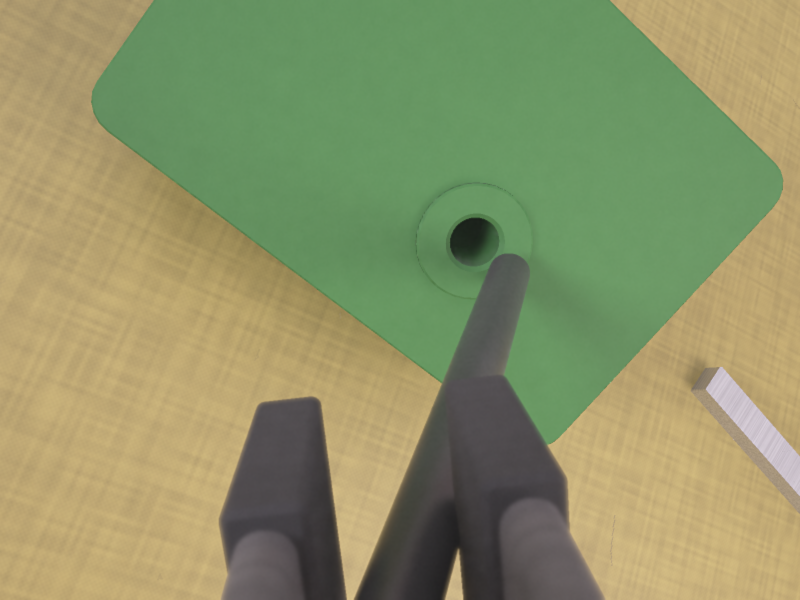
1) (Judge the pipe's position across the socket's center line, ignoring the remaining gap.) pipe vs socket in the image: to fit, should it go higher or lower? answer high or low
high

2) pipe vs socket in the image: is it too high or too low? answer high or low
low

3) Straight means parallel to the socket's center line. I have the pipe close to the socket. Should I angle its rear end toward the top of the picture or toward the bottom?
Top

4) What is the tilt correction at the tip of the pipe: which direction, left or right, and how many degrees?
Left, 19°

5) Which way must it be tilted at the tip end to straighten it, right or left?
left

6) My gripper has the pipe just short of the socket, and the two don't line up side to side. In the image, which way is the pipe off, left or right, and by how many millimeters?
Right, 5.5 mm

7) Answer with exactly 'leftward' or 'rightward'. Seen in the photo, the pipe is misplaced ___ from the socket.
rightward

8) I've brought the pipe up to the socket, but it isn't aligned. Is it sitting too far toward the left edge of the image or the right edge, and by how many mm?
The right edge, 5.5 mm
